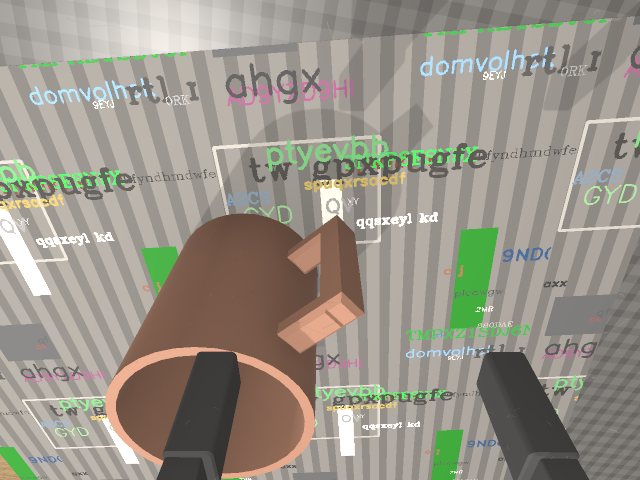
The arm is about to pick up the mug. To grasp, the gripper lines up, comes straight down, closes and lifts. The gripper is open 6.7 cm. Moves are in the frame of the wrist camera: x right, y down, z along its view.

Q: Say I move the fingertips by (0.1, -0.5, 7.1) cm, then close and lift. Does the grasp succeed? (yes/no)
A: yes

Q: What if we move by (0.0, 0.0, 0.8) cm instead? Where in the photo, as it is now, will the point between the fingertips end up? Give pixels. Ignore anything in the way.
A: (356, 360)

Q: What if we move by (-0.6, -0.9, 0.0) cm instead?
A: (336, 335)

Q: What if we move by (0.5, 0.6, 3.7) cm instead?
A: (363, 353)

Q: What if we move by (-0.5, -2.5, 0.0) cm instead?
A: (341, 280)

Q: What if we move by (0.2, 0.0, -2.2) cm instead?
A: (377, 399)

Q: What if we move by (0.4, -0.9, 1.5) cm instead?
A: (368, 327)

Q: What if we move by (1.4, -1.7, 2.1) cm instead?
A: (396, 297)

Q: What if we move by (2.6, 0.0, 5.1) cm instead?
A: (412, 329)
